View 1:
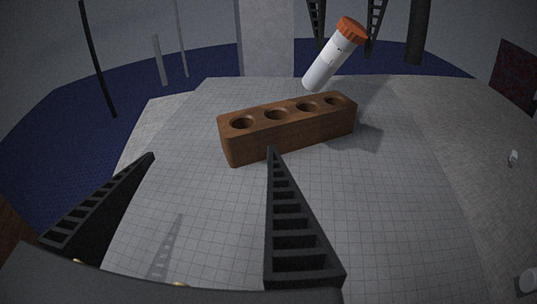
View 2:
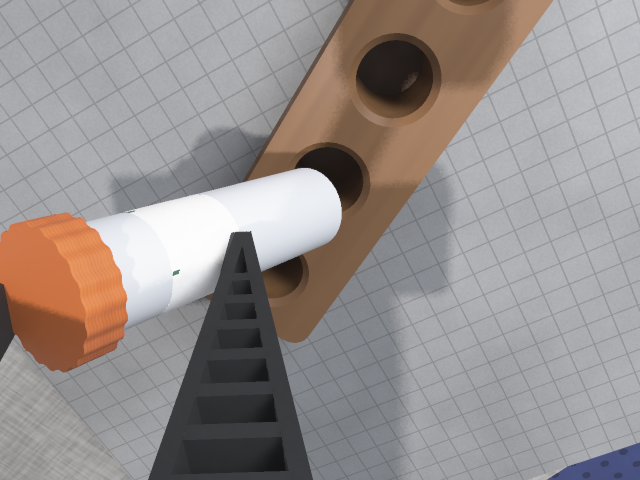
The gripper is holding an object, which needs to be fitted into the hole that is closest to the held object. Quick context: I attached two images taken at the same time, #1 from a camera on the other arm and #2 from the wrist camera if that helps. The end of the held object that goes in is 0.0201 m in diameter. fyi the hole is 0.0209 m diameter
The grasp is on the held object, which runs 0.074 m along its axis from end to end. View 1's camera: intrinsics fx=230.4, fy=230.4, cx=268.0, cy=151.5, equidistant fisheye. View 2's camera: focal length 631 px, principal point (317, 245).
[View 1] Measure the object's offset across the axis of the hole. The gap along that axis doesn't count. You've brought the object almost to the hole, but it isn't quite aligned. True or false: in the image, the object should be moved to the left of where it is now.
True
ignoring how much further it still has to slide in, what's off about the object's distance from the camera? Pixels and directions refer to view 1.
it's too close
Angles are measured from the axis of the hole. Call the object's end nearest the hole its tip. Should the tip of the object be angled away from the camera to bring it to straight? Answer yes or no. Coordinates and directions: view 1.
no
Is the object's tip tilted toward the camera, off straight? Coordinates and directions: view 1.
No.
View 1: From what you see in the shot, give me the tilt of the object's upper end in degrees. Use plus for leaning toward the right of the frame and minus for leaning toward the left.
26°
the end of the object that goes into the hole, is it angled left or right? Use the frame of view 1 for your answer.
left
